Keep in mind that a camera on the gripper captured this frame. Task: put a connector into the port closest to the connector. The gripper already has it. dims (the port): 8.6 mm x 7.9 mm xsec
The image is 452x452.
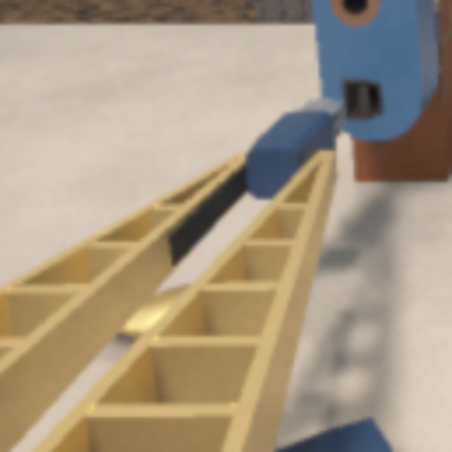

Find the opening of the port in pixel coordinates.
(362, 99)
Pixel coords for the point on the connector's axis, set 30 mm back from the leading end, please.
(277, 169)
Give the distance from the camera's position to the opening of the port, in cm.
22.1 cm
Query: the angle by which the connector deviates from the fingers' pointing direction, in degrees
0°
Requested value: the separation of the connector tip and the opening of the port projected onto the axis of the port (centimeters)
1.21 cm
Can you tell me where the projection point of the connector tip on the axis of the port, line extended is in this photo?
(347, 117)
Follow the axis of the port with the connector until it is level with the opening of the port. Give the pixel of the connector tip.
(345, 98)
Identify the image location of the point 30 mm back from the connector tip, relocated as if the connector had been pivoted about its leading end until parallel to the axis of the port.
(277, 169)
